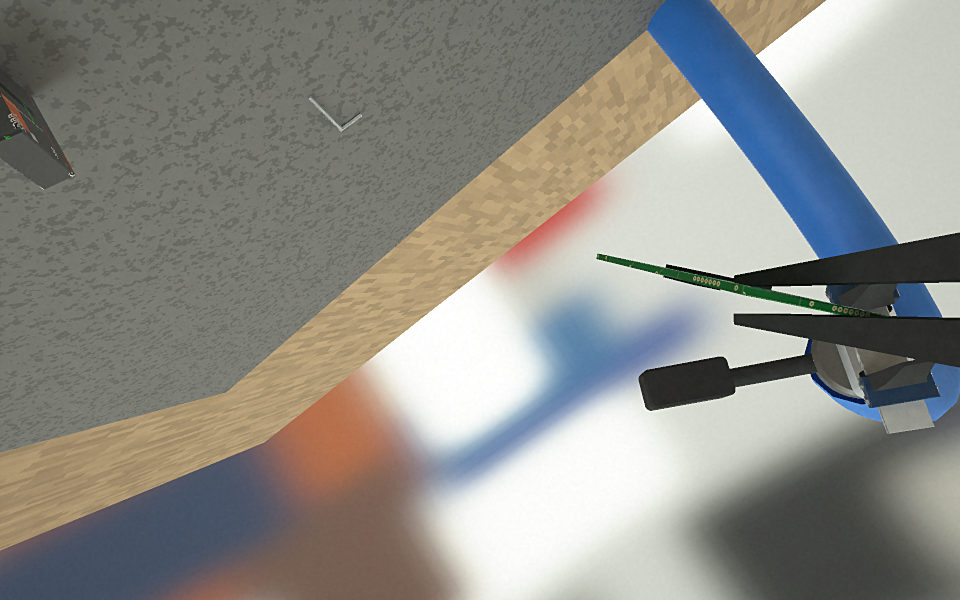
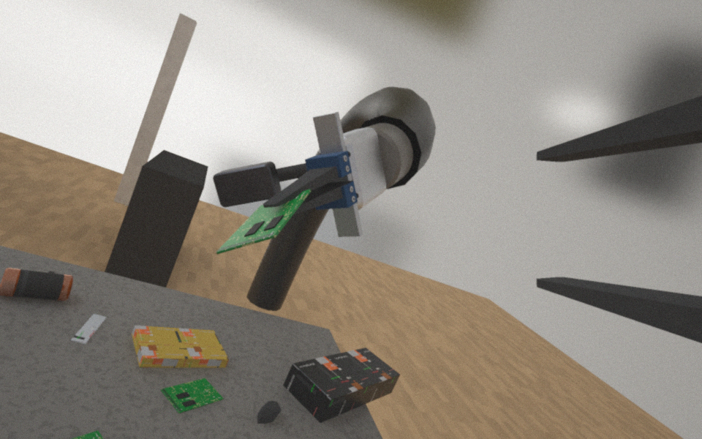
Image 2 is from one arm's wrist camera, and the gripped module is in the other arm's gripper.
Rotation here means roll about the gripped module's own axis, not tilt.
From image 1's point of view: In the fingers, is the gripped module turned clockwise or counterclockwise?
clockwise

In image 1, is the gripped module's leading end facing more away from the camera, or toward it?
away

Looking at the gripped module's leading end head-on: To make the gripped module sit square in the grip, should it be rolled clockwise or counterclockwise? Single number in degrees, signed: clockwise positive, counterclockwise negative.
9.9

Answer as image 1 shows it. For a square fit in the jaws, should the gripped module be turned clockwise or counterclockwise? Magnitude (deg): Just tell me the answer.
counterclockwise, 9.9 degrees
